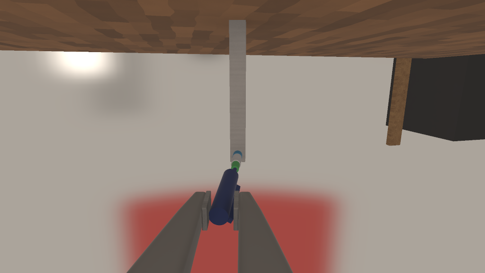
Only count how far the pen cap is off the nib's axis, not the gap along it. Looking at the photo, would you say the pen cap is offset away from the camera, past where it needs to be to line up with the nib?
No
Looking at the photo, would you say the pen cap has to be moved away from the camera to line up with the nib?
Yes
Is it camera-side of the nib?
Yes.
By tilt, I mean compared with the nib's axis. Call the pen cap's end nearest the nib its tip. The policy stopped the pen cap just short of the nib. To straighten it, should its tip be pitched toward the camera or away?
Its tip should be pitched away from the camera.
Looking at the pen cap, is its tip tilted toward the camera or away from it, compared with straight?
toward
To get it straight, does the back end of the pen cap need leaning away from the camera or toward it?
Toward the camera
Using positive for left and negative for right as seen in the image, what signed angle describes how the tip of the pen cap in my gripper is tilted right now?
-2.2°
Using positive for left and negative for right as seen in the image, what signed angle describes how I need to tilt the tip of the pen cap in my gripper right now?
2.2°
